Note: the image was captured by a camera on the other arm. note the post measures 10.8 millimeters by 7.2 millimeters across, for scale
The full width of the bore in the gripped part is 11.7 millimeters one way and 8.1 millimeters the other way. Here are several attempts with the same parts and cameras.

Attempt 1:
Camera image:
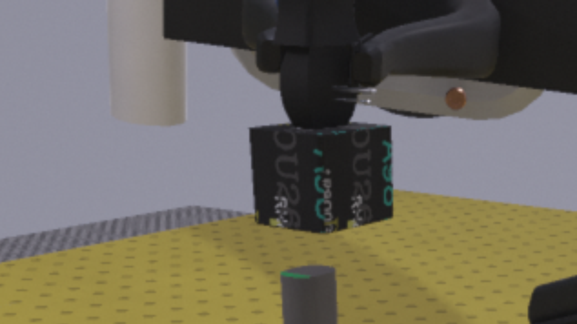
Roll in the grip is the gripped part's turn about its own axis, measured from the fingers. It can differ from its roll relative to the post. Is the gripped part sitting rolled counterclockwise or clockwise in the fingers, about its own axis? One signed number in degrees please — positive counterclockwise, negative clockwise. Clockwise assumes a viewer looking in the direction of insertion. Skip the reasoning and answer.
-29
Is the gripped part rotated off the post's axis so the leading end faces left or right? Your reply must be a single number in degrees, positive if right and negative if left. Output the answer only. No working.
0
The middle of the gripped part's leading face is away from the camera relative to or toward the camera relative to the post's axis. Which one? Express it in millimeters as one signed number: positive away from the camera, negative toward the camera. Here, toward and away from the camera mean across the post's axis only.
+4.3
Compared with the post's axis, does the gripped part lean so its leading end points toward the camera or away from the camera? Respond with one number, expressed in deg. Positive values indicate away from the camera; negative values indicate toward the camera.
0
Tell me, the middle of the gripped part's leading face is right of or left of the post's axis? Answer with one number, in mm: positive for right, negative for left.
+3.3
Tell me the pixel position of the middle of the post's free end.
(308, 271)
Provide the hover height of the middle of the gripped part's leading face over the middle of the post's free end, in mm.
7.8 mm

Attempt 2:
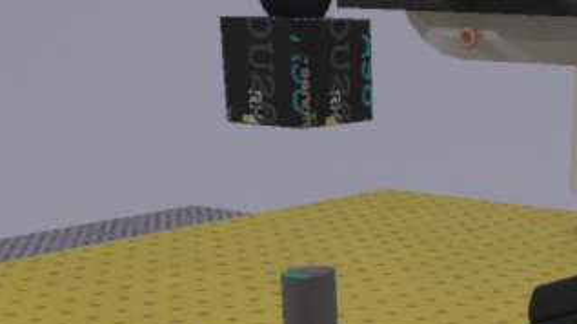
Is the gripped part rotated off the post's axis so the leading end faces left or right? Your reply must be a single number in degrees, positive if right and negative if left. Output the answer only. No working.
0
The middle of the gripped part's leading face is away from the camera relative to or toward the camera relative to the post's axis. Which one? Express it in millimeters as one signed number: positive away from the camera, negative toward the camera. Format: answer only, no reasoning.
0.0
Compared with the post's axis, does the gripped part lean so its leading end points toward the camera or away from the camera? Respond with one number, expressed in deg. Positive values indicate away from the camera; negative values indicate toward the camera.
0
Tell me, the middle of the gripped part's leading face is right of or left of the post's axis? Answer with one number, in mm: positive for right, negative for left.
0.0
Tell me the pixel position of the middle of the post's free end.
(308, 271)
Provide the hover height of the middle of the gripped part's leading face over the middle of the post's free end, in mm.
24.7 mm

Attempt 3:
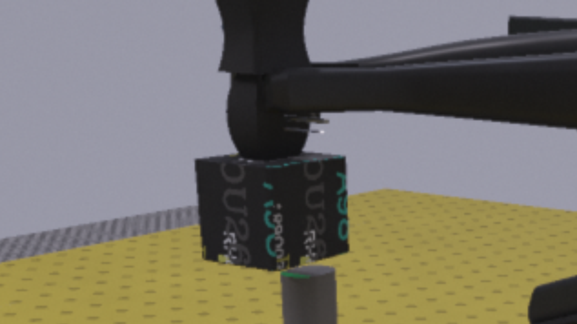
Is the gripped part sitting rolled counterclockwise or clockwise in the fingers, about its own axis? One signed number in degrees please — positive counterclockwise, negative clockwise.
+27
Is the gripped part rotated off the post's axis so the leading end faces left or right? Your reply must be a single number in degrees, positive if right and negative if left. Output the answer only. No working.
0
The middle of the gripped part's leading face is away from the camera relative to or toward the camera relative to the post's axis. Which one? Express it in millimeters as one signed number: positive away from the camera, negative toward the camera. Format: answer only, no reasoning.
-7.7
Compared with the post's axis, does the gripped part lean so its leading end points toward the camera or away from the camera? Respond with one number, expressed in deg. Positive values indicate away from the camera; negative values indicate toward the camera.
0
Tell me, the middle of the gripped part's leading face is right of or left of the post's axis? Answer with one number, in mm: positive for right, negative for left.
-5.0
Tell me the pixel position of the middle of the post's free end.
(308, 271)
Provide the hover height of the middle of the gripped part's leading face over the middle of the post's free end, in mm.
4.1 mm

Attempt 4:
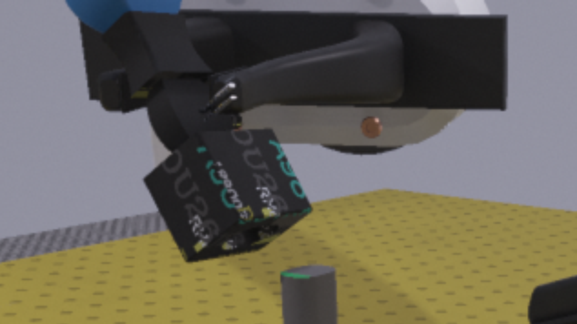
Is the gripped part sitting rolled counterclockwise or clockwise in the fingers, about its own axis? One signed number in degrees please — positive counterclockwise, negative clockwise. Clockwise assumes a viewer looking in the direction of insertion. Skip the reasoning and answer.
-27
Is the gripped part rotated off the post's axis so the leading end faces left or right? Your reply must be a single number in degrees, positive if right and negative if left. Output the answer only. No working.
+24
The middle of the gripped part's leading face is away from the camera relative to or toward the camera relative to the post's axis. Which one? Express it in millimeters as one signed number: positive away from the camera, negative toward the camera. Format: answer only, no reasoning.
+4.4
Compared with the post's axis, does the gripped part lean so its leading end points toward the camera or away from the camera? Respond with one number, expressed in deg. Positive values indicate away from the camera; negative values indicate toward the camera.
-25
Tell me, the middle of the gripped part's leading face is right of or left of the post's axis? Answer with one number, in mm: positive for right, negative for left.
-9.4
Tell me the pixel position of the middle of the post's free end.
(308, 271)
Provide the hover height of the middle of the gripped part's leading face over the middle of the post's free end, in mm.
5.1 mm

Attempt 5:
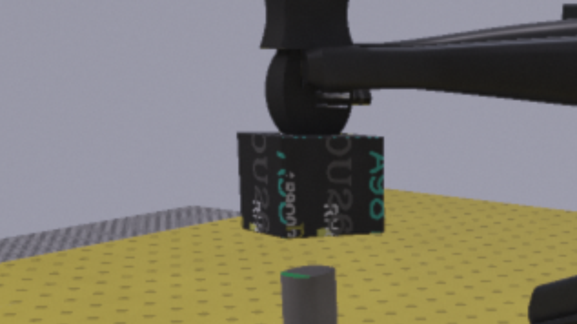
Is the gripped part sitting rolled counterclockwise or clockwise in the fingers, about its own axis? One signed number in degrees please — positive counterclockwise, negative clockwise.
+11
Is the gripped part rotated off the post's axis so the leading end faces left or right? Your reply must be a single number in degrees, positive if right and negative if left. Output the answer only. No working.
-1
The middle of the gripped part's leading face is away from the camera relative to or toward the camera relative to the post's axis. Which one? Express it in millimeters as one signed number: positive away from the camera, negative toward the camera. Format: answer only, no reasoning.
-0.9
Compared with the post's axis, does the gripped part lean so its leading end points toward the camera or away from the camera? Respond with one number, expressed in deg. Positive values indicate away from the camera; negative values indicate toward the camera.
-4
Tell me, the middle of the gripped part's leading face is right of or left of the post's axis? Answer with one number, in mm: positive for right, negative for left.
+1.1
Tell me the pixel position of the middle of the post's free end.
(308, 271)
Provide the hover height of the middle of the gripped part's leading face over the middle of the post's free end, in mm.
7.0 mm

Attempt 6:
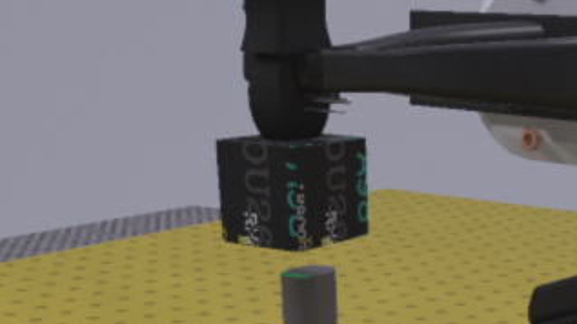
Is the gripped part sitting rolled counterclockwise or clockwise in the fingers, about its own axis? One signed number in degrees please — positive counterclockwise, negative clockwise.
+11
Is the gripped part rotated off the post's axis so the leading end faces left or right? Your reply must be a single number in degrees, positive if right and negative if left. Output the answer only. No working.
0
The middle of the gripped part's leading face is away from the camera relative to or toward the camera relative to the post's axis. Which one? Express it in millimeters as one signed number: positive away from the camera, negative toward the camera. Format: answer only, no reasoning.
-7.6
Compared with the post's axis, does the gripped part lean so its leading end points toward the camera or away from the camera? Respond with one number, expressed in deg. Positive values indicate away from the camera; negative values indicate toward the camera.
0
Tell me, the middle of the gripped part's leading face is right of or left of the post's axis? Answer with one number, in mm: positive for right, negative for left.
-1.6
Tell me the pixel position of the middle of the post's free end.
(308, 271)
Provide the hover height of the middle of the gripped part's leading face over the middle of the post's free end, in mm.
7.1 mm

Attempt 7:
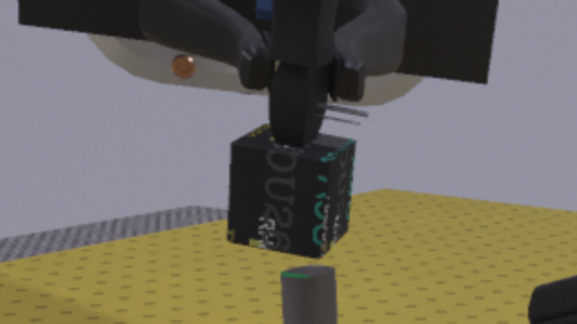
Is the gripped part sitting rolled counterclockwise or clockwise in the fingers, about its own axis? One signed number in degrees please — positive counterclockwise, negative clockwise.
-21
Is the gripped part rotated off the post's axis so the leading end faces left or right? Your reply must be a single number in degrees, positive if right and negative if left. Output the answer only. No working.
-7
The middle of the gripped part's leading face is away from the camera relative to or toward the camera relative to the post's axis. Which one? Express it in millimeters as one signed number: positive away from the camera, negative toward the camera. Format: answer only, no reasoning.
-2.9
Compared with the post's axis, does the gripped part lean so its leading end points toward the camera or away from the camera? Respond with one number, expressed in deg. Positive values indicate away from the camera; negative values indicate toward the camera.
+6
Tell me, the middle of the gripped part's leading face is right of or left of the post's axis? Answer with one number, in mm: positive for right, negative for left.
-2.8
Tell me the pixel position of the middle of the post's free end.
(308, 271)
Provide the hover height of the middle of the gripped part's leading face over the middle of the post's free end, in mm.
6.5 mm

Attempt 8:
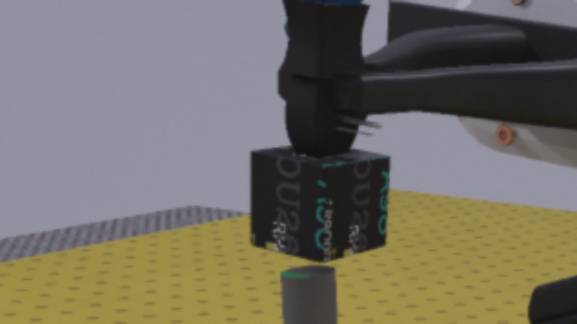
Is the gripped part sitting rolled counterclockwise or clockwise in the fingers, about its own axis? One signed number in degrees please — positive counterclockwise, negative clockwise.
+6
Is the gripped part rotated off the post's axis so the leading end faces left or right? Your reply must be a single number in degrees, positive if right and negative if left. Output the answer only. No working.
-4
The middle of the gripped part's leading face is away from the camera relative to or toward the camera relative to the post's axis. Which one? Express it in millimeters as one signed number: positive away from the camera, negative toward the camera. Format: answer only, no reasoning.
+4.5
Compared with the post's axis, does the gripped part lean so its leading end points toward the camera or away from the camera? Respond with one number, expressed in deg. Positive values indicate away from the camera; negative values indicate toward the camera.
+3
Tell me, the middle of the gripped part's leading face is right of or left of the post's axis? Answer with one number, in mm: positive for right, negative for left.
+2.1
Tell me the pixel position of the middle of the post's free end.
(308, 271)
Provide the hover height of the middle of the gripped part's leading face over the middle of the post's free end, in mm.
3.5 mm
